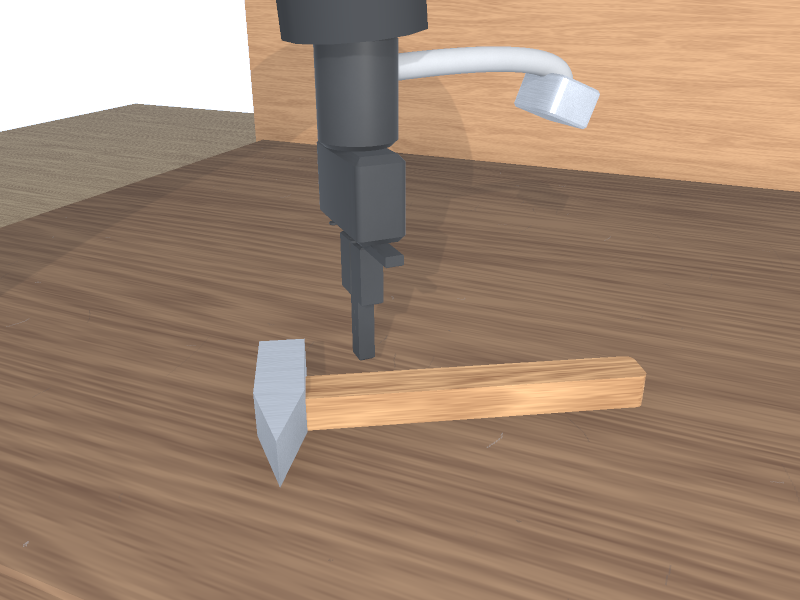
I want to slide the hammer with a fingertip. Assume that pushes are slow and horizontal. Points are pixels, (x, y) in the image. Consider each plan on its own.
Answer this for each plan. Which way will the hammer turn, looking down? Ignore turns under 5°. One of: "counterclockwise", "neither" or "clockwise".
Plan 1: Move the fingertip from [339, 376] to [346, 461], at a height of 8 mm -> clockwise
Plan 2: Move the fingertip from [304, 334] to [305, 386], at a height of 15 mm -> neither
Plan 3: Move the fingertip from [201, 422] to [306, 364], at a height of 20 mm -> clockwise
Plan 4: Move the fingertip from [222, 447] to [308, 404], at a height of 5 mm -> neither
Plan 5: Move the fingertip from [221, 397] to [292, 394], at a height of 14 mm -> neither
